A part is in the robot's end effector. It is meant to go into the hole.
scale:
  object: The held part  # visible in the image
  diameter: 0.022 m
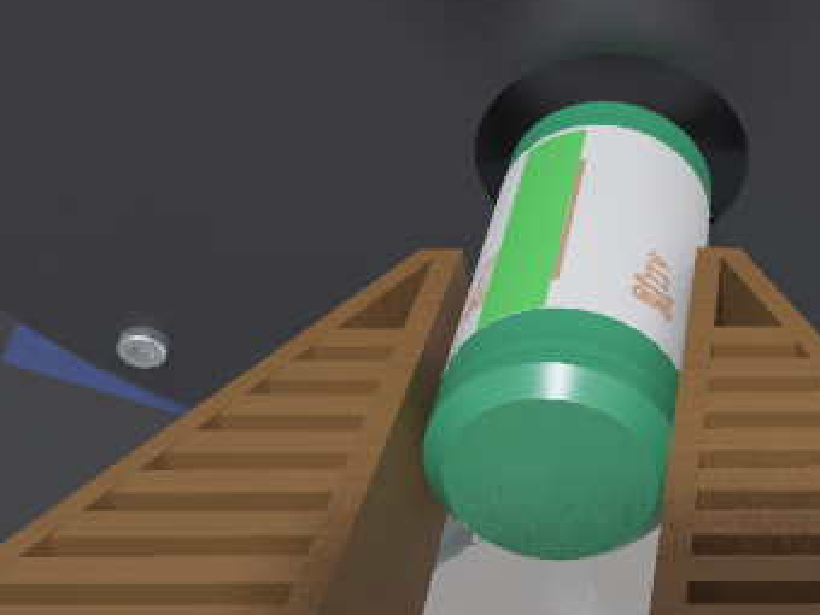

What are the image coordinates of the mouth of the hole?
[612, 159]
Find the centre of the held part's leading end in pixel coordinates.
[611, 179]
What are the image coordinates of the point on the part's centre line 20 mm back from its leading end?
[588, 293]
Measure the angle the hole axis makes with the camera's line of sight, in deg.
43
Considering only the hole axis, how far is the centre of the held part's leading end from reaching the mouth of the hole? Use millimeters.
3 mm
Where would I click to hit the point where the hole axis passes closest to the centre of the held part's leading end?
[611, 177]
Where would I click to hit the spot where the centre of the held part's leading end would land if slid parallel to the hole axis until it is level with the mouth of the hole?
[613, 161]
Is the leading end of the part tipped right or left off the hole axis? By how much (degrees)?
4° right
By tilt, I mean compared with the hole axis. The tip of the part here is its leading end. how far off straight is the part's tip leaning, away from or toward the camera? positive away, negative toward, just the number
+9°
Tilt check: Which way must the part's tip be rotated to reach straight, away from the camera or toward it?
The tip must be rotated 9° toward the camera.
